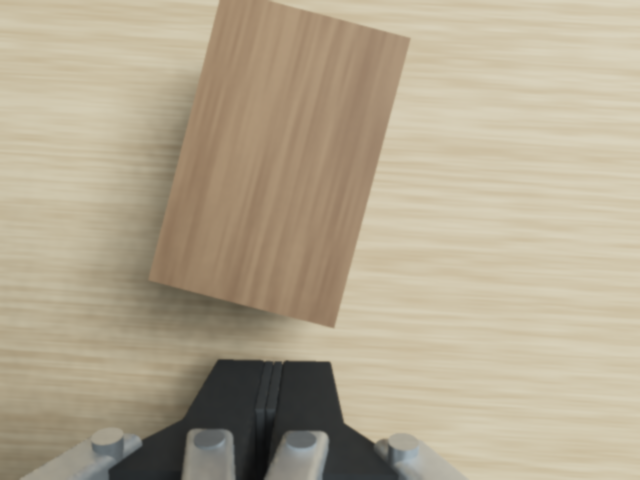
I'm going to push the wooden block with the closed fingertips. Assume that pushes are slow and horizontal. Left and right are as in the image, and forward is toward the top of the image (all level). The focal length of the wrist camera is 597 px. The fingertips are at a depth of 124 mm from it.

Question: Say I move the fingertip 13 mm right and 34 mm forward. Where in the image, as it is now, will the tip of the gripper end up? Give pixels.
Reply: (339, 247)

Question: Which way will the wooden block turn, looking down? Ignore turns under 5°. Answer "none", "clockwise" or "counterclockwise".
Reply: counterclockwise
